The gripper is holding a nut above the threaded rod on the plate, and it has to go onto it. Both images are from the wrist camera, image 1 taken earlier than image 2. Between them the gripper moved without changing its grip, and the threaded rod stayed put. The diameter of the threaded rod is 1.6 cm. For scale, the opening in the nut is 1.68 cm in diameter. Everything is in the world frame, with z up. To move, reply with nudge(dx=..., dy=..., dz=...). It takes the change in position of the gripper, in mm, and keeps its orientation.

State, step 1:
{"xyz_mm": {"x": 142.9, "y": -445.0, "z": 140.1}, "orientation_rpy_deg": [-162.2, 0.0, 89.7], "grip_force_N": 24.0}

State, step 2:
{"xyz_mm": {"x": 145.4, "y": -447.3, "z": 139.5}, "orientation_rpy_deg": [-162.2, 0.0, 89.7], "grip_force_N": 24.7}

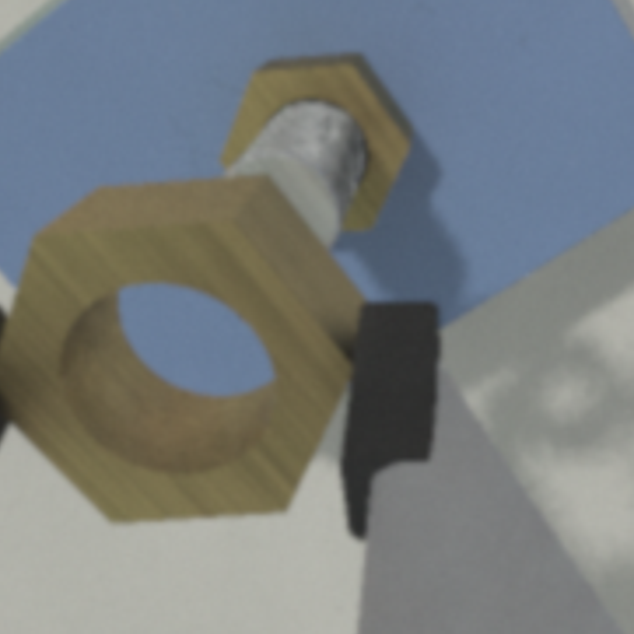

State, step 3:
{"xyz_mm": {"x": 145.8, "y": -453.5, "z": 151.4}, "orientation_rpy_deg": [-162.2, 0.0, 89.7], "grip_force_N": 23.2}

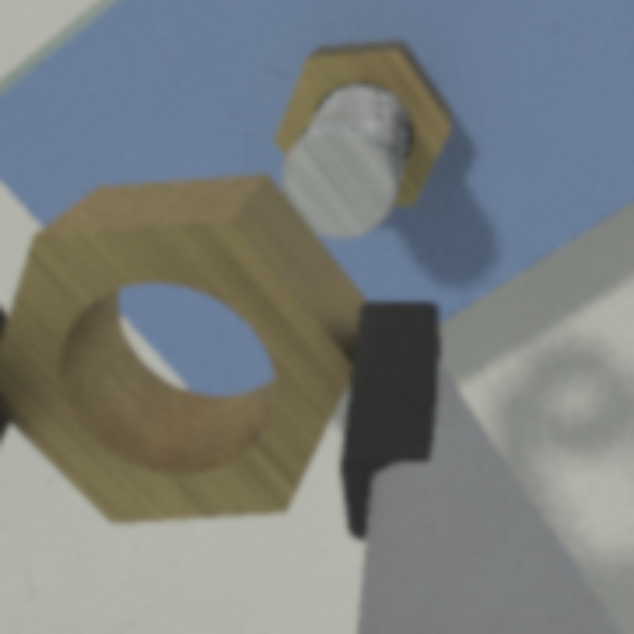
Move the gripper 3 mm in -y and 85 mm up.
nudge(dx=0.0, dy=-3.0, dz=85.0)
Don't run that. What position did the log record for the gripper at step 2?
{"x": 145.4, "y": -447.3, "z": 139.5}
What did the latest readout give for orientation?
[-162.2, 0.0, 89.7]
